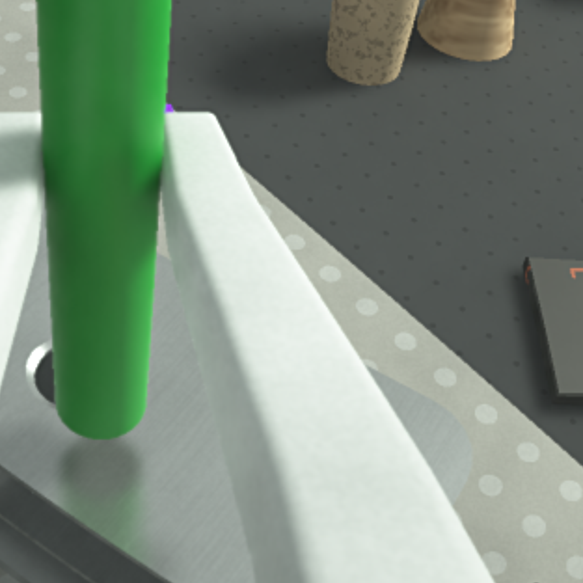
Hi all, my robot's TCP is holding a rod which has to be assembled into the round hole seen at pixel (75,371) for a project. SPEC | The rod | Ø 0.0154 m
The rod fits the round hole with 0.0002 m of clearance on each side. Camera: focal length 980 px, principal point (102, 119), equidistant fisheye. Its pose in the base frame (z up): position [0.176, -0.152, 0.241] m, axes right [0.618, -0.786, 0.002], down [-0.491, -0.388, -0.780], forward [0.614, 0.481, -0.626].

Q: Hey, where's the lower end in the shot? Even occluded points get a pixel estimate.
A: (100, 405)
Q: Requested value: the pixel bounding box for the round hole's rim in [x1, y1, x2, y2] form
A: [33, 339, 117, 406]
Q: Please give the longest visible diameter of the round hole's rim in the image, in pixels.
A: 84 px
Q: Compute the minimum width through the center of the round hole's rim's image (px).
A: 66 px
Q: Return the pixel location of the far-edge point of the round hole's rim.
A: (75, 339)
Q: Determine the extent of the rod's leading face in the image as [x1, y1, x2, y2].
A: [62, 374, 139, 437]
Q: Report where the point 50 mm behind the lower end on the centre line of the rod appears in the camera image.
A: (102, 195)
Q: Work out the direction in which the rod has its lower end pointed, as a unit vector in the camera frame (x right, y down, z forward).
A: [0.00, 0.77, 0.64]
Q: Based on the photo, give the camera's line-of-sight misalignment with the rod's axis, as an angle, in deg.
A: 34°
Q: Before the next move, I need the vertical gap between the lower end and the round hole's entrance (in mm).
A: 9.9 mm
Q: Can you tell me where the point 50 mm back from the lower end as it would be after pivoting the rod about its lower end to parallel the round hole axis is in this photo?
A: (101, 191)
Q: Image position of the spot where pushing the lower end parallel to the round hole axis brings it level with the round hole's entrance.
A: (100, 436)
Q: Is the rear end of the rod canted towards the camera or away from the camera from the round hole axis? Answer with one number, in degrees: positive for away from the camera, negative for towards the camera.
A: -1
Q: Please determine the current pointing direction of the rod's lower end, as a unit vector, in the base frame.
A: [0.01, 0.01, -1.00]
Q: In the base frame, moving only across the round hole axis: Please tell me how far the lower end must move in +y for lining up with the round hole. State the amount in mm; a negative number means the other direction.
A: 12.6
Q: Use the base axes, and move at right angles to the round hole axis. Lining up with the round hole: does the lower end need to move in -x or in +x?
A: +x
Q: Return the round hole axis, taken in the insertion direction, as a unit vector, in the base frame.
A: [0.00, 0.00, -1.00]
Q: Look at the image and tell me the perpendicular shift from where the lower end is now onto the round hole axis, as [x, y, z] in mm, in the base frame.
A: [8.4, 12.6, 0.0]
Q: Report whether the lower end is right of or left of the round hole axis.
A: Right
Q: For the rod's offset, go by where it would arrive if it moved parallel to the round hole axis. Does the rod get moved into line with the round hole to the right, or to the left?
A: left
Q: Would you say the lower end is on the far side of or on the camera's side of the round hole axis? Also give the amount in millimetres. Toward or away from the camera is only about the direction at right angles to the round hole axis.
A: Camera's side, 14.5 mm
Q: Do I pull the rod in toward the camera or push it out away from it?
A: Push it out away from the camera, 14.5 mm.
